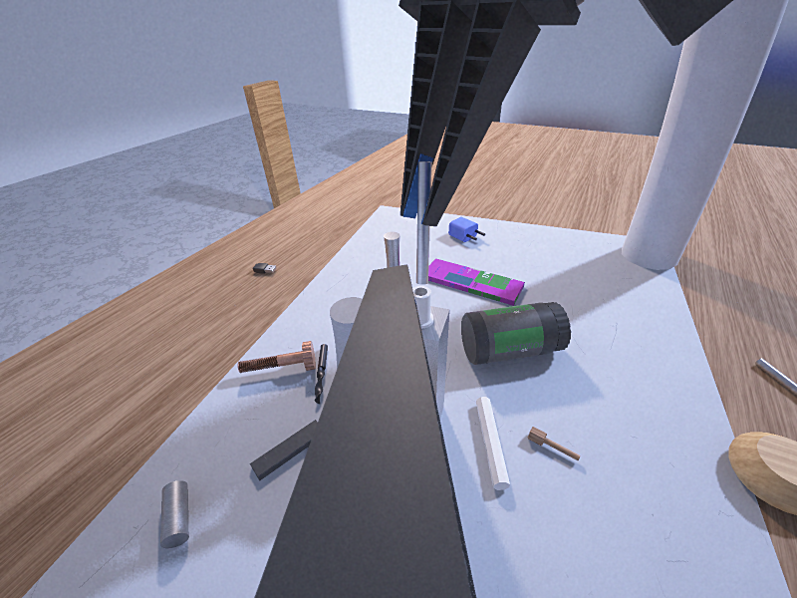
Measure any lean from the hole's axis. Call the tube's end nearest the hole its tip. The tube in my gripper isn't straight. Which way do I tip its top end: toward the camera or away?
Toward the camera.
